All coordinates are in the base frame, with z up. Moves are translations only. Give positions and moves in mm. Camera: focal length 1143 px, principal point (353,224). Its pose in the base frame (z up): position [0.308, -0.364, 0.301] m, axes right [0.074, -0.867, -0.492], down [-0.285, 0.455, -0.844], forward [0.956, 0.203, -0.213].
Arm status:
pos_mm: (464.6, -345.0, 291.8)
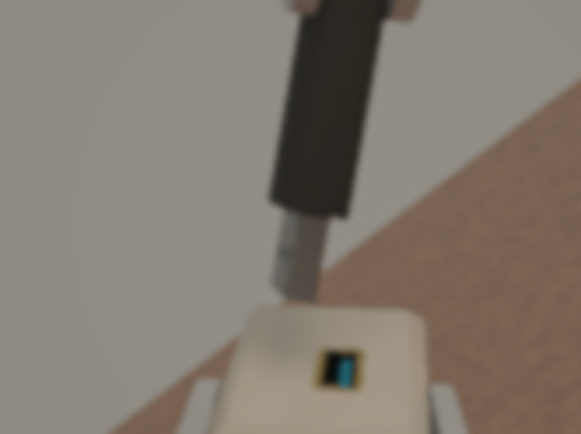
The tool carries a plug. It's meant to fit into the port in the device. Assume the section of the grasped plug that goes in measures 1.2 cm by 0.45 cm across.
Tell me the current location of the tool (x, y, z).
(464.6, -345.0, 291.8)

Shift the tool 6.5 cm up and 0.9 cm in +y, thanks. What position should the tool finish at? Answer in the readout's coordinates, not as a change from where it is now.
(464.6, -336.0, 356.8)
